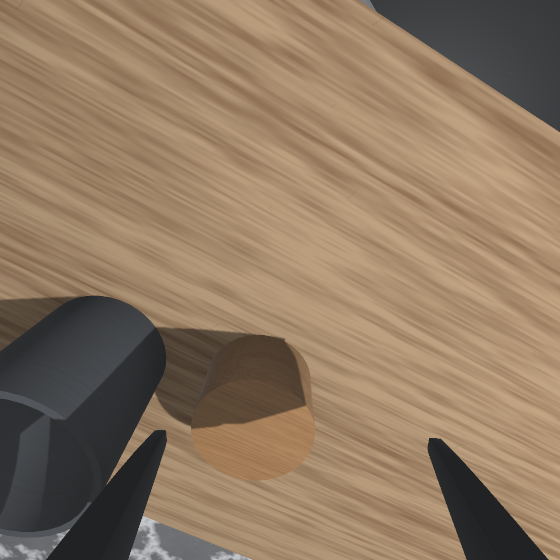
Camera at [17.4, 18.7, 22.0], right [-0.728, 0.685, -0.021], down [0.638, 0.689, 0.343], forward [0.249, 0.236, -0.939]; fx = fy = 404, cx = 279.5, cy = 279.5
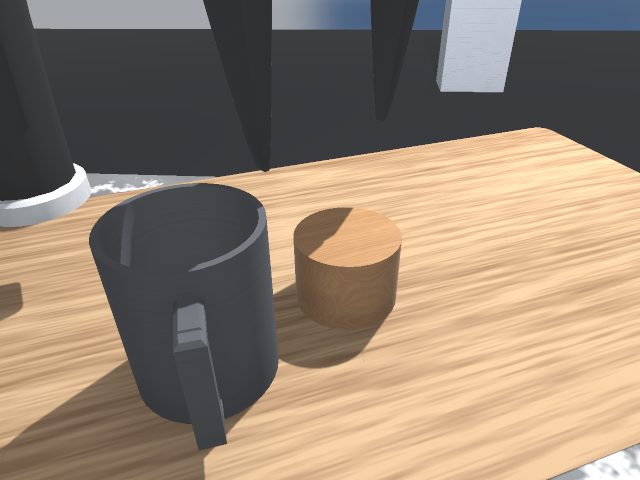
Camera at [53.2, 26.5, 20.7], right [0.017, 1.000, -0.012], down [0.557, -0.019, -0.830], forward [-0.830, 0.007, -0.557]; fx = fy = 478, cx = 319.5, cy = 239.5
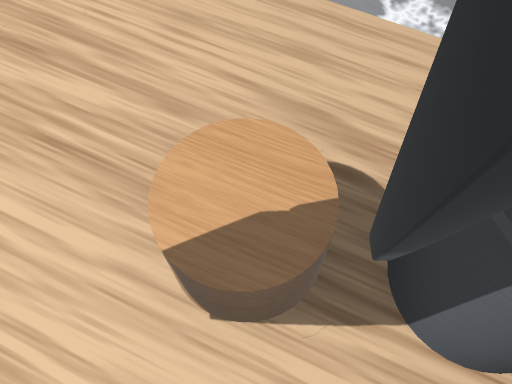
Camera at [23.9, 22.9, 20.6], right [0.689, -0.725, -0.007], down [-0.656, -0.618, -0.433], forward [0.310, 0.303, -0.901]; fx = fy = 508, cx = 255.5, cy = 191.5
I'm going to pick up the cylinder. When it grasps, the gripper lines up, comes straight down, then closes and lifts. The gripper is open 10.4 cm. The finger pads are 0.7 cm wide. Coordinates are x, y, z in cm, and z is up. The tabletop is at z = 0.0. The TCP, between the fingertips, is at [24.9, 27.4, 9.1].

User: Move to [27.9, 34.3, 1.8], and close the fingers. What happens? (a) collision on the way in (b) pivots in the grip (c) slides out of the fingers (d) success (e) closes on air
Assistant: a

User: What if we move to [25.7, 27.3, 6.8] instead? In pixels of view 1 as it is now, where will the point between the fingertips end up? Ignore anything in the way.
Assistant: [282, 412]

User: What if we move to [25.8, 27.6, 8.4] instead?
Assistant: [284, 442]

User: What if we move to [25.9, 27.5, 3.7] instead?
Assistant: [284, 378]

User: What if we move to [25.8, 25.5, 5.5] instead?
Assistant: [255, 371]

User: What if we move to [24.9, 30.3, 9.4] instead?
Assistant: [345, 488]

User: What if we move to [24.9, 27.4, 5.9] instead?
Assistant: [295, 391]

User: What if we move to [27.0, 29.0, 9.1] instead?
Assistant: [286, 488]
